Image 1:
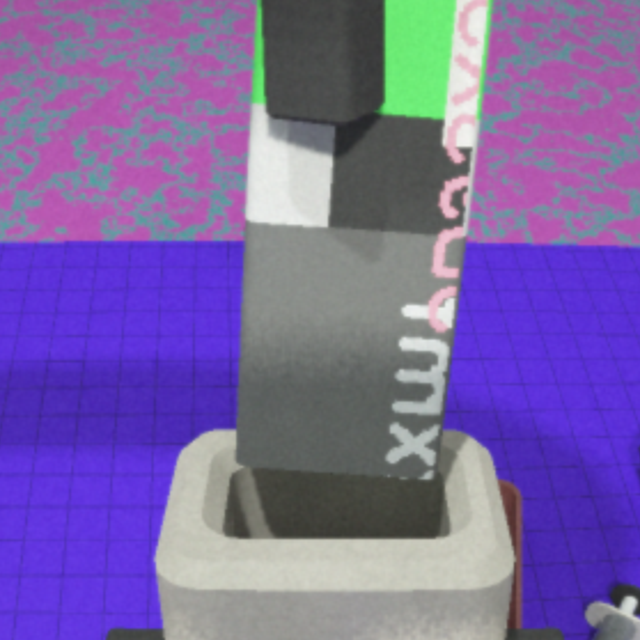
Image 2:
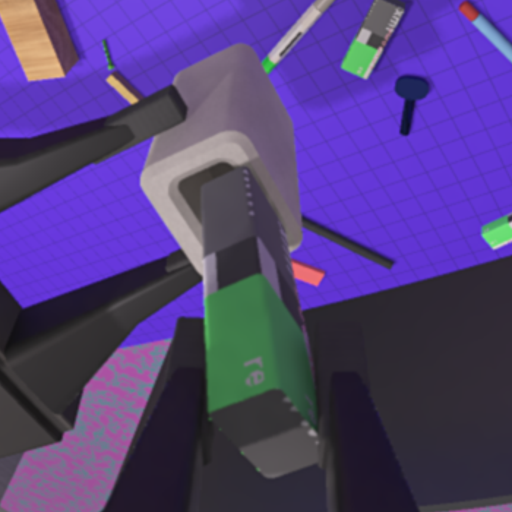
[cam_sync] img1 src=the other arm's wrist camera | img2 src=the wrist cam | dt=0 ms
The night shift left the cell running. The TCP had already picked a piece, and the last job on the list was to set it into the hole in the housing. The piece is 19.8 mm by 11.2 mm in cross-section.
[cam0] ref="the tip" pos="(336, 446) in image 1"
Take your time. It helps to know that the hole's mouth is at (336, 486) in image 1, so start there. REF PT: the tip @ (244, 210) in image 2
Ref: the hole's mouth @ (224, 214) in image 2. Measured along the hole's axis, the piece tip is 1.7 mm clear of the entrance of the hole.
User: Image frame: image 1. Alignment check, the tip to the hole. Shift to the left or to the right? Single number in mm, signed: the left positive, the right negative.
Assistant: 0
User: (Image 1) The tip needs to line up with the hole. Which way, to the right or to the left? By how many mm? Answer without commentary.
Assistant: 0 mm
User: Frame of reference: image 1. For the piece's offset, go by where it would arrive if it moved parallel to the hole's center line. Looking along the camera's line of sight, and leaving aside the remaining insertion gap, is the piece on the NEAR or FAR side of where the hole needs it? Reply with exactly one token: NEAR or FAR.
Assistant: FAR
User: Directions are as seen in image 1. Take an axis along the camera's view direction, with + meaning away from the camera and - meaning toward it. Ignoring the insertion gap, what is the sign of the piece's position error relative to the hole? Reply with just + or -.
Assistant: +
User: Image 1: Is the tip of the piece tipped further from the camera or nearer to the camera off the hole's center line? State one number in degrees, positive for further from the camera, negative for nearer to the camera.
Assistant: -4
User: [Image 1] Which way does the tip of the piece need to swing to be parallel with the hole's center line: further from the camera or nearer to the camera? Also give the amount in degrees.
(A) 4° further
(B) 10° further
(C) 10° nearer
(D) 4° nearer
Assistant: A
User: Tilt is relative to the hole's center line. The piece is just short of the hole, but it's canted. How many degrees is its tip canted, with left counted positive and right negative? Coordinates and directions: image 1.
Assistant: +4°
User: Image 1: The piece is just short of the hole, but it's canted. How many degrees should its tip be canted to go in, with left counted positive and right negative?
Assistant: -4°
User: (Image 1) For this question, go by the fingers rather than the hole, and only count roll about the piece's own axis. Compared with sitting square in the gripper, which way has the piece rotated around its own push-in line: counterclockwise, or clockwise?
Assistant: It has rotated counterclockwise, by 27 degrees.
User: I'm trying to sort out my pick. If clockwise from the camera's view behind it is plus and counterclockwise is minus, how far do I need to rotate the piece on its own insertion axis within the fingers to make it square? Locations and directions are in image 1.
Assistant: 27°
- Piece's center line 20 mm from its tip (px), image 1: (352, 257)
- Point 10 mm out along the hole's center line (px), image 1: (336, 398)
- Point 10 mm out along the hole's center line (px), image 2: (222, 240)
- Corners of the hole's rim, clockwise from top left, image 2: (172, 187), (227, 162), (274, 240), (221, 262)
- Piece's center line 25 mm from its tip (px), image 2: (253, 286)
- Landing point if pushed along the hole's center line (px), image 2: (244, 206)
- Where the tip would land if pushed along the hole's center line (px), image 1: (336, 460)
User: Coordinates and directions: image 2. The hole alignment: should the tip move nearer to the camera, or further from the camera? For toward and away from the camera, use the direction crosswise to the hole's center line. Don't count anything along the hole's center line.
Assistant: Further
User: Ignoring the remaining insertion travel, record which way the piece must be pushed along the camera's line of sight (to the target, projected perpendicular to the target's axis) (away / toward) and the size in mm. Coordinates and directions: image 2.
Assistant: Away, 2 mm
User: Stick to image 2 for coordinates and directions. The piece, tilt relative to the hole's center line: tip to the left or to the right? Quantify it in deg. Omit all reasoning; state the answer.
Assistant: 6° left
